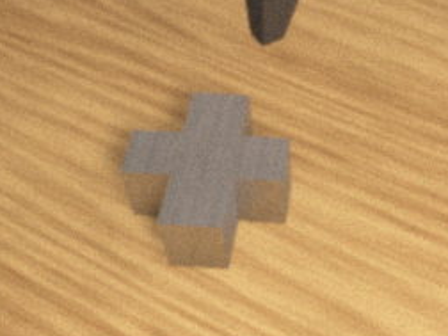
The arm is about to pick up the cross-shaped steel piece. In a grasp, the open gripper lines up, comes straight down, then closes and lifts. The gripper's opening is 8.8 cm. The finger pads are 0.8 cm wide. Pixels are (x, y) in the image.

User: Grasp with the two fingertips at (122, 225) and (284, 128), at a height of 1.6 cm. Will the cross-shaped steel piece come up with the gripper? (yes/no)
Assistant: yes
